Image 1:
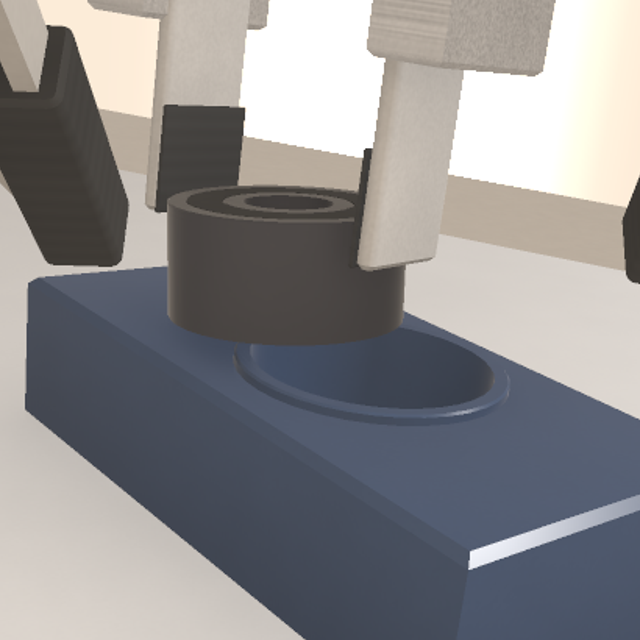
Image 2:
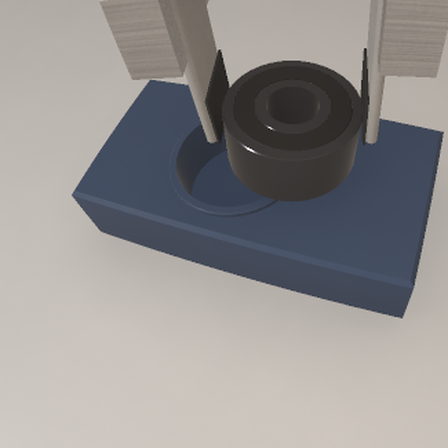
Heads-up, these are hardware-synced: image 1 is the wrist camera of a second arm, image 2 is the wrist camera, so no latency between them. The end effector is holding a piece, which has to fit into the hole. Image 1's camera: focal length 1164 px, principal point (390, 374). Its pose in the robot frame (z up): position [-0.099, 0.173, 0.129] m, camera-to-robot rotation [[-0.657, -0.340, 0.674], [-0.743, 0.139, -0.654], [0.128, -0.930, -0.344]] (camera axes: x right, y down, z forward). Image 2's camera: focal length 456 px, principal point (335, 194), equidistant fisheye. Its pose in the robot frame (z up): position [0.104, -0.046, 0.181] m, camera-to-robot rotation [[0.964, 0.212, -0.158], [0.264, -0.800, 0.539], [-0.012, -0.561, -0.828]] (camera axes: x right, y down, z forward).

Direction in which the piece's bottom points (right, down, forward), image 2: [-0.09, 0.56, 0.83]
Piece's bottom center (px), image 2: (291, 148)
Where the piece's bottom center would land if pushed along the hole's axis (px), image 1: (285, 329)
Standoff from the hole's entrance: 3 mm
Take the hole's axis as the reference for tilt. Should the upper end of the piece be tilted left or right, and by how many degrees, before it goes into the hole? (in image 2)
Left, 6 degrees
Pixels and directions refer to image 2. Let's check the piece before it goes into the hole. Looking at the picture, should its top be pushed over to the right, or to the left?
Left
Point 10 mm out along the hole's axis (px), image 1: (380, 307)
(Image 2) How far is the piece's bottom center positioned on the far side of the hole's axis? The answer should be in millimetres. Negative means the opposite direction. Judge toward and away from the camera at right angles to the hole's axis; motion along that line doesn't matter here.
-5
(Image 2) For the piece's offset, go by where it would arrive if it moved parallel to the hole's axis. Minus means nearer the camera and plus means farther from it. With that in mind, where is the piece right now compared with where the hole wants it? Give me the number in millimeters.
-5 mm
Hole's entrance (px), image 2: (235, 154)
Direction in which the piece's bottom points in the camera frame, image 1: [-0.04, 0.96, 0.29]
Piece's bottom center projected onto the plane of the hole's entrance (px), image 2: (292, 153)
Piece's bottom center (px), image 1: (286, 314)
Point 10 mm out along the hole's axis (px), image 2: (230, 135)
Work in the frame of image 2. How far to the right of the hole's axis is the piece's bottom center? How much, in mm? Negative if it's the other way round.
19
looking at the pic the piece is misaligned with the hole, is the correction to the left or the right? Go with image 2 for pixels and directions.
to the left
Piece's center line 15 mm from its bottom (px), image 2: (292, 117)
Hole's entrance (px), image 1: (373, 360)
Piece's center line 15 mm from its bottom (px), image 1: (288, 233)
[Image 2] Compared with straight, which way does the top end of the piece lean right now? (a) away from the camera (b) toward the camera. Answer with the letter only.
b
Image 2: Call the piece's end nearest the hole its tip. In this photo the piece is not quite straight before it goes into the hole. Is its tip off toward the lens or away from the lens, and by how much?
Away from the lens, 2°
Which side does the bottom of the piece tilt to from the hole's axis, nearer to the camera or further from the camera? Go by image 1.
Nearer
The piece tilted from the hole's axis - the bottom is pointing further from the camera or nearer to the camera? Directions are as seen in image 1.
Nearer
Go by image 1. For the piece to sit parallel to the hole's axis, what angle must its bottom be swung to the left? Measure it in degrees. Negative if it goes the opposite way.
5
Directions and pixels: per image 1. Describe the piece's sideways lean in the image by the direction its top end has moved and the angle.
Left, 5°
